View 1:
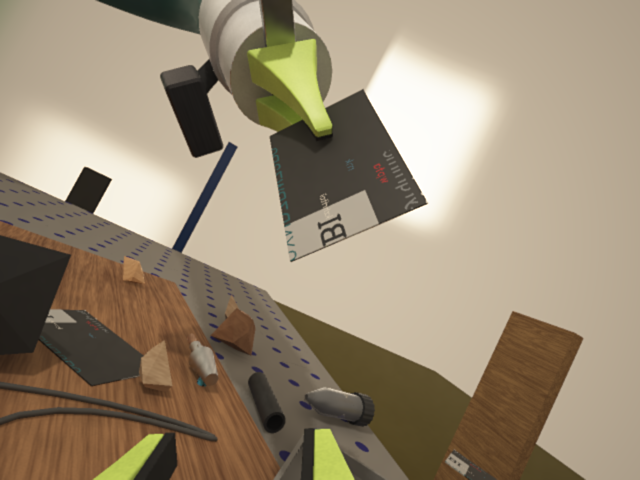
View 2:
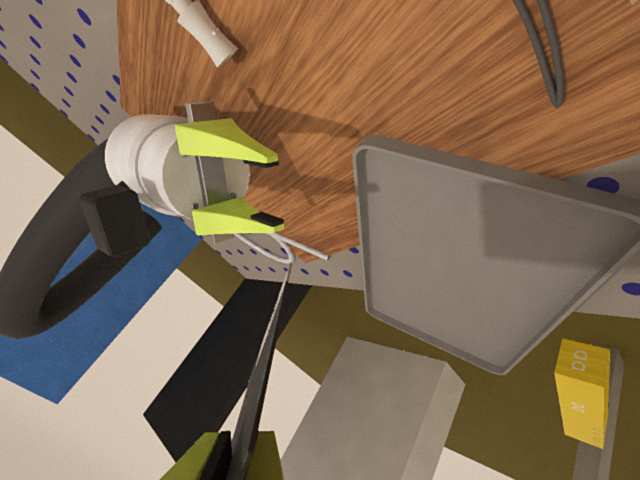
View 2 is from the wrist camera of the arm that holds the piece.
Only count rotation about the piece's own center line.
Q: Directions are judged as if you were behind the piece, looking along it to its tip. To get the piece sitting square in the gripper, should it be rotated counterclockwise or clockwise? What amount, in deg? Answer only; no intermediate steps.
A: counterclockwise, 21°
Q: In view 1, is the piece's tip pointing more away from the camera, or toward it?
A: toward
